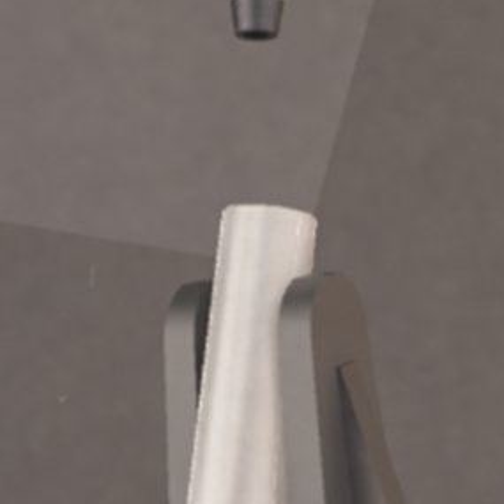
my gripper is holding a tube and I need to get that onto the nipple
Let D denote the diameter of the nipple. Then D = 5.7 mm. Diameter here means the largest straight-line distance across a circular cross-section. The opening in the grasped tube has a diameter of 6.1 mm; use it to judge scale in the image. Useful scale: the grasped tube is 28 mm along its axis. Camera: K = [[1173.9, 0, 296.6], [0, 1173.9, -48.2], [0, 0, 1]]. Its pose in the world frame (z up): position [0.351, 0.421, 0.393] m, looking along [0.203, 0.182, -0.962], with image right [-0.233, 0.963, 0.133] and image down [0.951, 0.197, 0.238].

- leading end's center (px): (269, 213)
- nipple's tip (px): (256, 35)
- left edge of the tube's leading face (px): (223, 209)
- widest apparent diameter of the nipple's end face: 42 px
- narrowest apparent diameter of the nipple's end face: 13 px
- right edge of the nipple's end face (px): (277, 35)
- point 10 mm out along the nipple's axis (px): (254, 129)
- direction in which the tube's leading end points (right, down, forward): [0.09, -0.90, 0.42]
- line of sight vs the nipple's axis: 72.3 degrees
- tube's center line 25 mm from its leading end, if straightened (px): (264, 494)

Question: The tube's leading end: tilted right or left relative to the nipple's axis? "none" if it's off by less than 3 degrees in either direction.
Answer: right

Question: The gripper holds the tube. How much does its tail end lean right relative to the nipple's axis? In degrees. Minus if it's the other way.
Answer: -5.0

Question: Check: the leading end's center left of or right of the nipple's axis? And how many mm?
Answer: right, 1.7 mm

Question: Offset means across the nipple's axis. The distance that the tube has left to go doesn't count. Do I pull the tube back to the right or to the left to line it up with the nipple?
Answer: left

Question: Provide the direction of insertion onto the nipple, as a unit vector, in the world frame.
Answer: [-0.81, -0.11, -0.58]

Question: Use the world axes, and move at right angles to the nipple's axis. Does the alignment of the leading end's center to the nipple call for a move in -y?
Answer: yes

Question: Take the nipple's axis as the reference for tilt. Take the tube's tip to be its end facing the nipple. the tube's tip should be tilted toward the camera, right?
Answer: yes

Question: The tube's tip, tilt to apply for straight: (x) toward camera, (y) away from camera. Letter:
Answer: x

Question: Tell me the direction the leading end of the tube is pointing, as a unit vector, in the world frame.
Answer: [-0.80, -0.01, -0.61]
